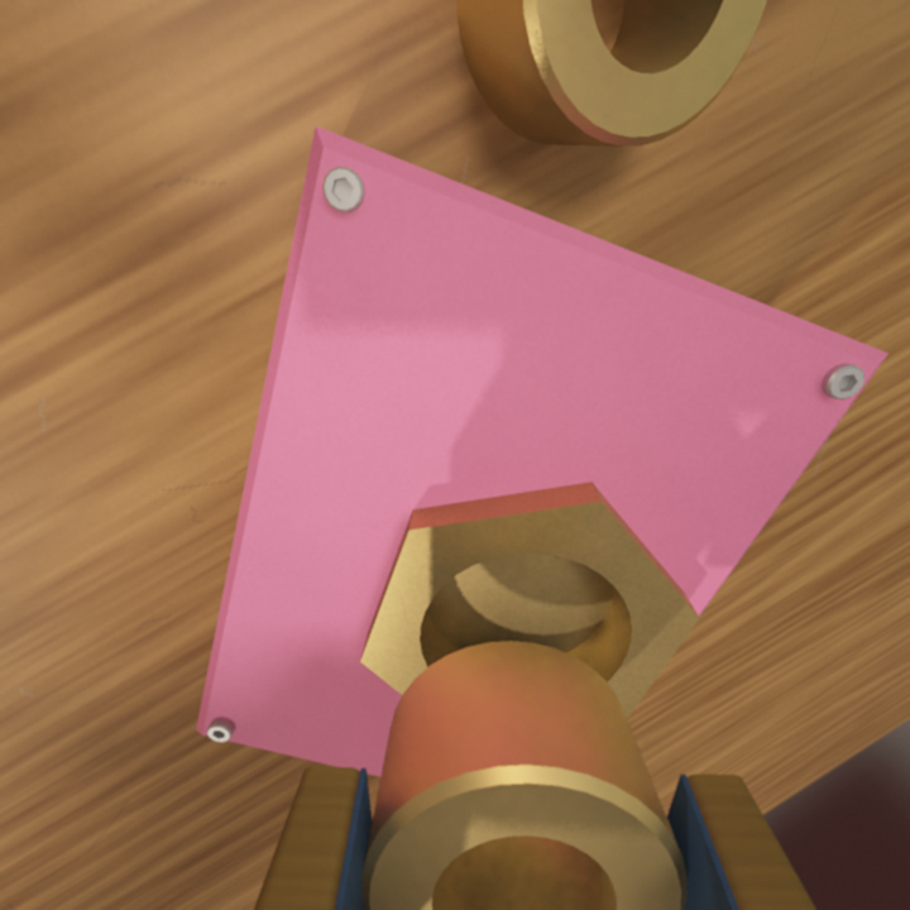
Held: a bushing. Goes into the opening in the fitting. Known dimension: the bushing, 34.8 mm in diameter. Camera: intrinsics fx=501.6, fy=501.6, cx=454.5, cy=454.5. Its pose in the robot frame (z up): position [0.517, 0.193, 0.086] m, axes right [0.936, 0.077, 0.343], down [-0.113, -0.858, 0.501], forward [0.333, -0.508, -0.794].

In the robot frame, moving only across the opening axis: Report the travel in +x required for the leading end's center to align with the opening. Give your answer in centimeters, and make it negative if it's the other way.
0.32
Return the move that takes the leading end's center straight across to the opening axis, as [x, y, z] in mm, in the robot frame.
[3.2, 6.2, 0.6]
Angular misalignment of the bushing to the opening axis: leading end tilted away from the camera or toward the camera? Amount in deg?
away, 9.7°
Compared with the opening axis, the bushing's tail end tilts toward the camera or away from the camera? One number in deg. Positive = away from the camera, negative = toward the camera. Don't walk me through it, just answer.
-9.7
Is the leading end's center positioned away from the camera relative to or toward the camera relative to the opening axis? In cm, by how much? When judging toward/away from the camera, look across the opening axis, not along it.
away, 0.54 cm
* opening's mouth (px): [525, 640]
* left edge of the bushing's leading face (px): [391, 754]
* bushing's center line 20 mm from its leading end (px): [522, 896]
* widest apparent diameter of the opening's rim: 212 px
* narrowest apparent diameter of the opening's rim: 159 px
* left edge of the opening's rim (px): [421, 649]
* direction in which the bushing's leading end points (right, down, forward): [0.03, -0.26, 0.97]
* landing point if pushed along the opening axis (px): [501, 666]
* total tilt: 9.7°
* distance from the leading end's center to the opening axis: 0.70 cm
